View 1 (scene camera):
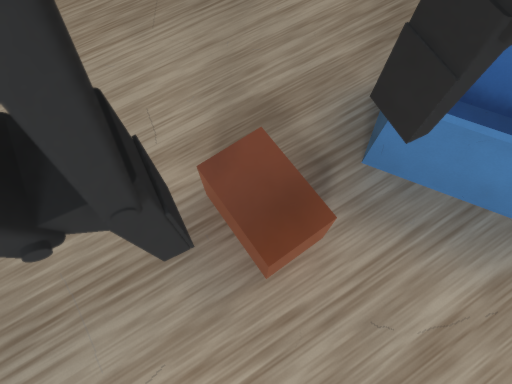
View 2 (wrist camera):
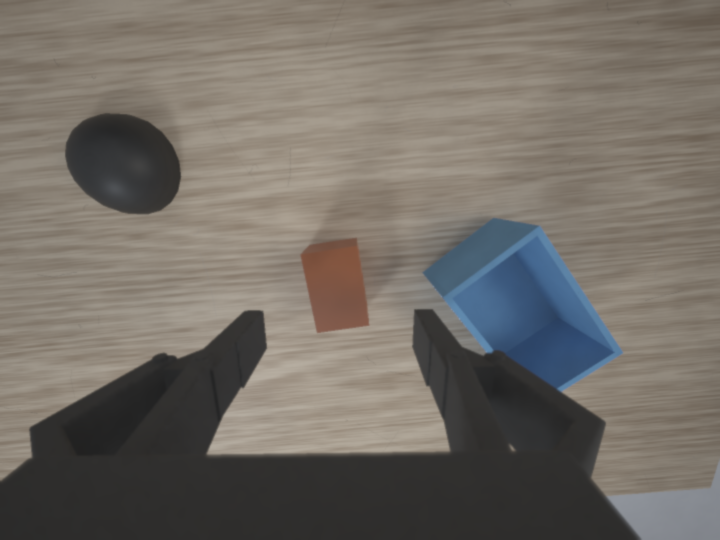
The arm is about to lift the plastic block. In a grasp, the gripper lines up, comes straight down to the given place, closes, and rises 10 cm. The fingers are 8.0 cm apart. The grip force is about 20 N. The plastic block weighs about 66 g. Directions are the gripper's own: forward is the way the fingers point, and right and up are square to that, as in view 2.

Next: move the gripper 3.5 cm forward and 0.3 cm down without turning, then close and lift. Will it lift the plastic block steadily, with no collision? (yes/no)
no

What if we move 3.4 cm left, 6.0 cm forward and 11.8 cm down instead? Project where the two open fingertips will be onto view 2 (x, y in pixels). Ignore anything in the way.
(260, 422) and (354, 421)

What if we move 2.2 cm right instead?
(306, 329) and (453, 328)

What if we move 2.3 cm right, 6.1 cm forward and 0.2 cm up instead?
(321, 289) and (427, 288)

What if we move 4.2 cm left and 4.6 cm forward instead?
(225, 299) and (340, 298)

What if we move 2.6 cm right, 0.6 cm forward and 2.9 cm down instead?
(317, 369) and (452, 367)

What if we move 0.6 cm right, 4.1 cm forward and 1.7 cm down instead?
(295, 324) and (409, 323)

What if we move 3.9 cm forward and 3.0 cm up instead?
(280, 259) and (403, 258)
